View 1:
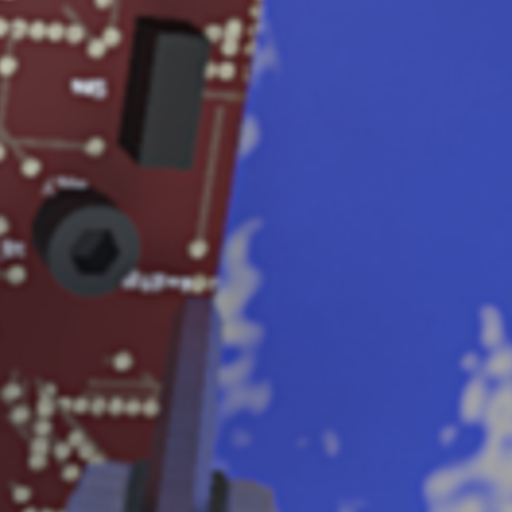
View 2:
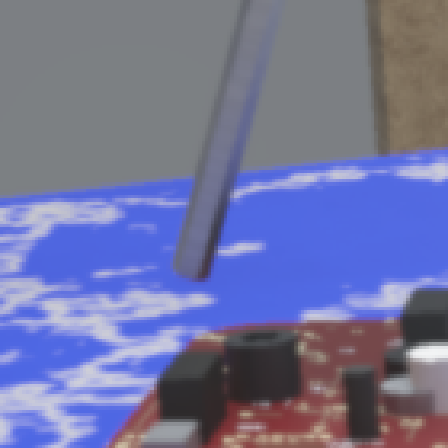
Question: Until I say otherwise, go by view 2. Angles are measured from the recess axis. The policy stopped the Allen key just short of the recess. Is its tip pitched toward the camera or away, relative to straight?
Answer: Its tip is pitched away from the camera.
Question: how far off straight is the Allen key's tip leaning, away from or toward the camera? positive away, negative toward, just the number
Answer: +4.3°
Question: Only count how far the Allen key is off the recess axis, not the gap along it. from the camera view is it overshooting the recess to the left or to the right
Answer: to the left
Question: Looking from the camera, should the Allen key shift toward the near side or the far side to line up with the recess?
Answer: Near side
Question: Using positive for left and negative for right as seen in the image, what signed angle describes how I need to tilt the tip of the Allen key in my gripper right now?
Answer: -19.4°
